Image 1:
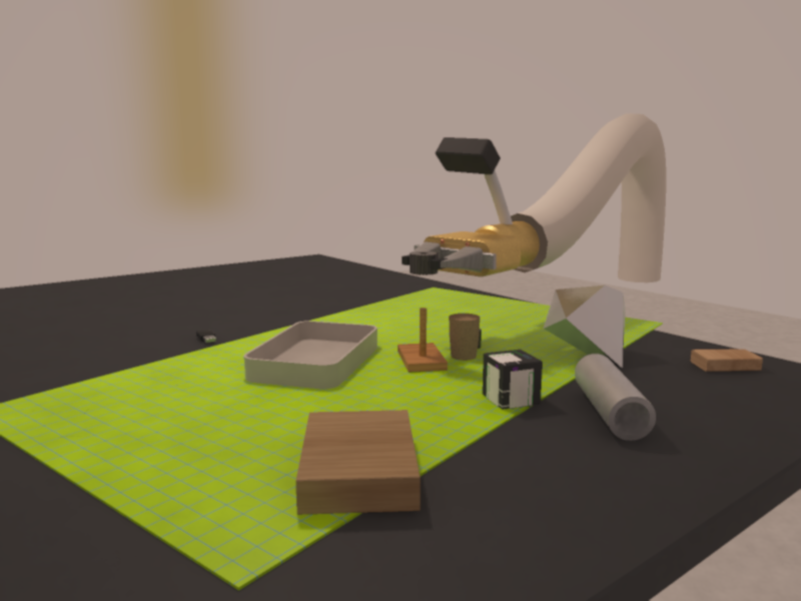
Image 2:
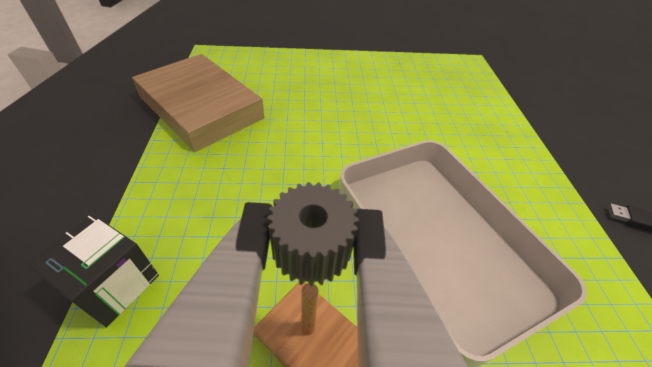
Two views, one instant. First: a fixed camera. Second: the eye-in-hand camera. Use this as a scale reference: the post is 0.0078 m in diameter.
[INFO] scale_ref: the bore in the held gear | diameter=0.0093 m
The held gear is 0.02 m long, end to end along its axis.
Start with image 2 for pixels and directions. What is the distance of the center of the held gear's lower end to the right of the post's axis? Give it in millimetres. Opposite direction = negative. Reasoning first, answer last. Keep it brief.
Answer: Bottom at [311, 248], post at [310, 290]
Gap along the axis ≈ 37.8 mm
Pushed straight on, it lands at [309, 290]
Its miss has a component of 0.5 px to the left
Scale that way ≈ 2.19 px/mm
Offset = 0.5 / 2.19 = 0.2 mm
=> -0.2
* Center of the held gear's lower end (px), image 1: [423, 272]
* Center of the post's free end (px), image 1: [423, 308]
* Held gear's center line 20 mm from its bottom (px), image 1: [423, 253]
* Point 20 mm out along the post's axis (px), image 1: [423, 289]
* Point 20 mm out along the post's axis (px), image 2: [311, 270]
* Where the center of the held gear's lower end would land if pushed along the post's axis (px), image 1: [423, 308]
